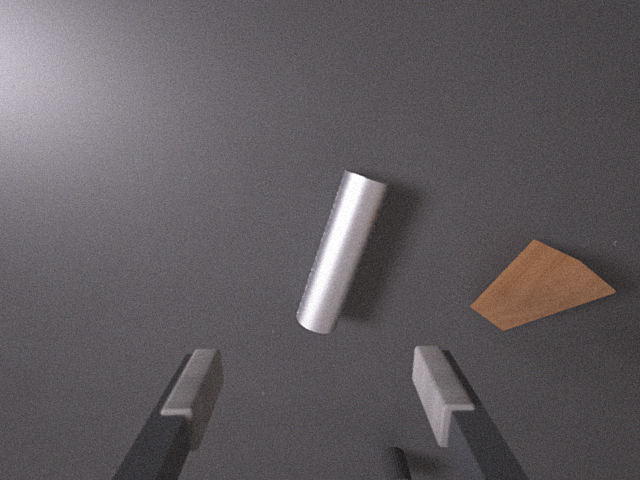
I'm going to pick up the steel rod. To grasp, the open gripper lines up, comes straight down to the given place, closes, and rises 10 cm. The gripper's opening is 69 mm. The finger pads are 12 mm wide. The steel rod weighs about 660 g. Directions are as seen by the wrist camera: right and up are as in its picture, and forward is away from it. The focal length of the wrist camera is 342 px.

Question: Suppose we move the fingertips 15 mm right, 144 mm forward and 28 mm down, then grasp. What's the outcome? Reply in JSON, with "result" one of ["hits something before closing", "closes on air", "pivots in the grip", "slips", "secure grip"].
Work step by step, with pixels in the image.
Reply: Open fingertips: (293, 334) and (381, 333)
Their height above the table: 7 mm
Way in: clear.
Between the pads: nothing. They close 6 mm to the side of it.
Answer: {"result": "closes on air"}
